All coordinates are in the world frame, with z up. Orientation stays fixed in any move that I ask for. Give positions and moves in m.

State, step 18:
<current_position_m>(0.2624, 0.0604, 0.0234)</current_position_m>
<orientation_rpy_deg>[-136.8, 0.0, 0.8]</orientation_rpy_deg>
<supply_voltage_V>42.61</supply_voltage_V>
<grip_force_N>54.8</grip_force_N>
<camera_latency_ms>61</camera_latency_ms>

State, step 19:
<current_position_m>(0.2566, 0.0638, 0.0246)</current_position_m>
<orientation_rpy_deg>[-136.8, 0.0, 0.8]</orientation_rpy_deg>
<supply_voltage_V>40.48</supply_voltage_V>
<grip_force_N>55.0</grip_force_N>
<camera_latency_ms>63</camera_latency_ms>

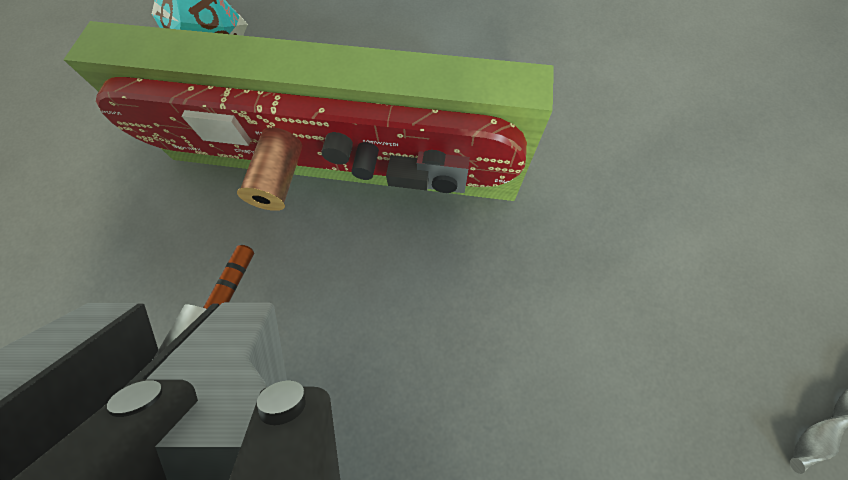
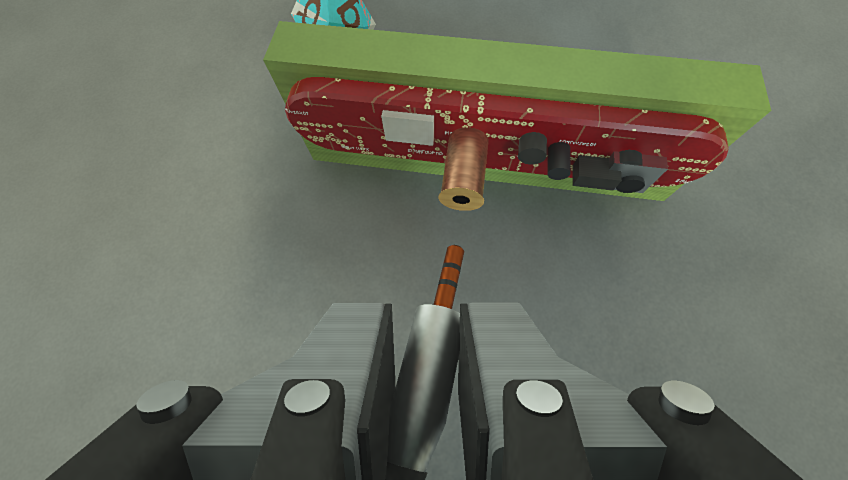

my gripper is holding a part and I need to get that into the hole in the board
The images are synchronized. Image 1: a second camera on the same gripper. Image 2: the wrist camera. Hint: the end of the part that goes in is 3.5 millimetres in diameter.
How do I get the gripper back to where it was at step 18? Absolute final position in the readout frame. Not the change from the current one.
(0.2624, 0.0604, 0.0234)
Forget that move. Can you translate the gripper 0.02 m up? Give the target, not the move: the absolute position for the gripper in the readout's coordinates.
(0.2566, 0.0638, 0.0446)
